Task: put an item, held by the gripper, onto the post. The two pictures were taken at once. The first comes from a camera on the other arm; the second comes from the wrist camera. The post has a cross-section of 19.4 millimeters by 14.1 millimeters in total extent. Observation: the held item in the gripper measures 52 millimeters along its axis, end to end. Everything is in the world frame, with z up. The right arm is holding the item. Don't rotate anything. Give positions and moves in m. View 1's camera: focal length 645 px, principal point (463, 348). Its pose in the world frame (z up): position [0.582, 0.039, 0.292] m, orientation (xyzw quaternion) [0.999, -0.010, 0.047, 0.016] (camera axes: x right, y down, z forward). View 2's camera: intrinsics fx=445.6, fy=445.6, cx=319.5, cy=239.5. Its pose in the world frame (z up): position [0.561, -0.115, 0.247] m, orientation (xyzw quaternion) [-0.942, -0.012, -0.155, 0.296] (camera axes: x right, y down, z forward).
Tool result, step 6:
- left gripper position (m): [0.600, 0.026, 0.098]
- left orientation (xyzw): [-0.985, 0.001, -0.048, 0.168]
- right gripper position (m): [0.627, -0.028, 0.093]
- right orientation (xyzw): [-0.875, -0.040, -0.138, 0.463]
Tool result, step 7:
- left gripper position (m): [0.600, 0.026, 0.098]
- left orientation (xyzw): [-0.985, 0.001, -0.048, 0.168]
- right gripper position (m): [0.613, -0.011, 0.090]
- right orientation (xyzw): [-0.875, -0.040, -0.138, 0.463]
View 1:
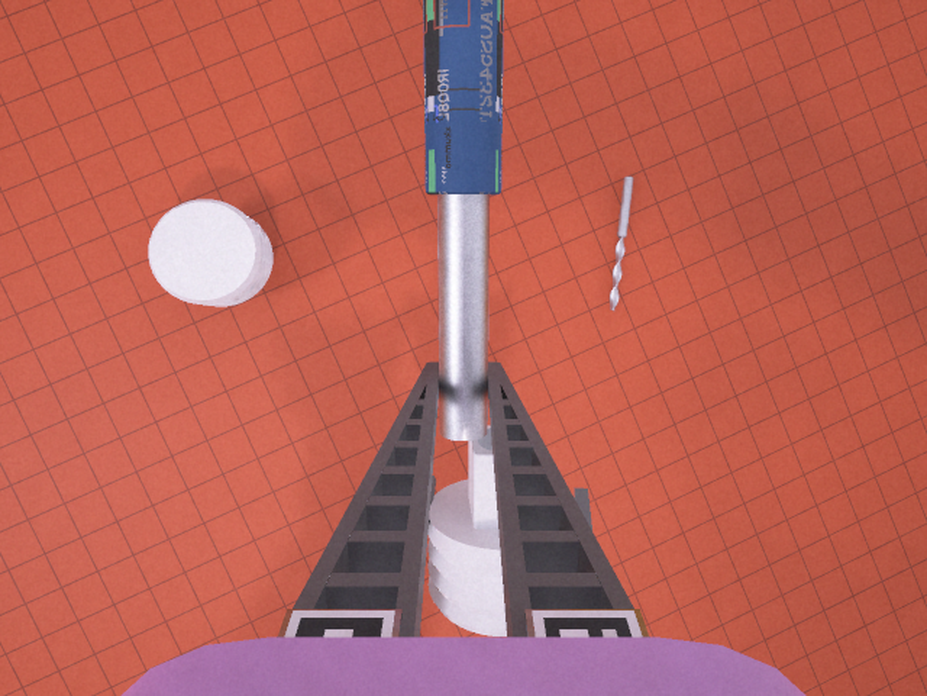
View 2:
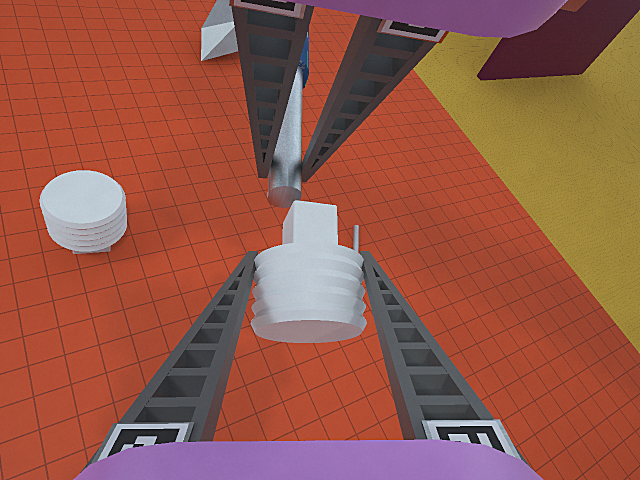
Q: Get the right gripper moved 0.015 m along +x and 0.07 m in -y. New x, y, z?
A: [0.628, -0.081, 0.090]

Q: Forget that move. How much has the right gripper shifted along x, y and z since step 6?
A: [-0.014, 0.017, -0.003]

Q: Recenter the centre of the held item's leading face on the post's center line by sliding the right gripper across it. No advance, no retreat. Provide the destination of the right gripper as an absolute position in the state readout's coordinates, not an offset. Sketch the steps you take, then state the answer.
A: Now at [0.613, -0.011, 0.090]
Move by [-0.012, -0.001, 0.004]
x: 0.613 - 0.012 = 0.601
y: -0.011 - 0.001 = -0.012
z: 0.090 + 0.004 = 0.094
So: [0.601, -0.012, 0.094]

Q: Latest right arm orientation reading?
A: [-0.875, -0.040, -0.138, 0.463]
